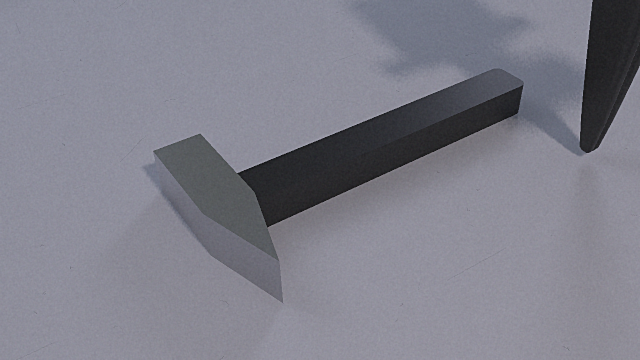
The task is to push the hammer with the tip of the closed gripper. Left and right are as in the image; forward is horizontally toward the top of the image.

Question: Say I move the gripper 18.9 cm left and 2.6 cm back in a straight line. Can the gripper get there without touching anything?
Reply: No
